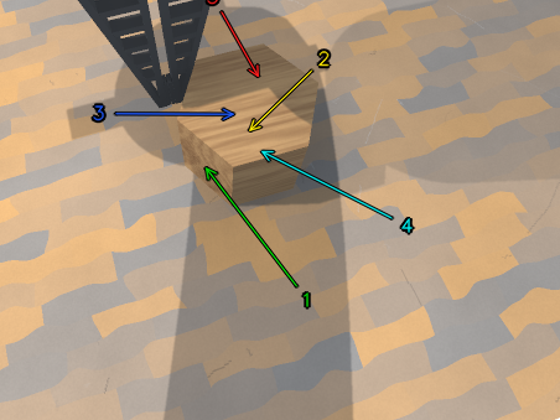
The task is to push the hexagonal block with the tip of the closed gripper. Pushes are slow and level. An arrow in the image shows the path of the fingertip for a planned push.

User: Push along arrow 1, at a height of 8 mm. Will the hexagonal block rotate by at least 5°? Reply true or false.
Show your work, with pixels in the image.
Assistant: The push goes from (296, 286) to (206, 168).
In the image, it goes mostly up.
The center of mass is at (246, 127). Projected to the push's height, it's at (245, 140).
The push's line passes left of the center of mass.
Pushing up, left of the center of mass, turns it clockwise.
Answer: true
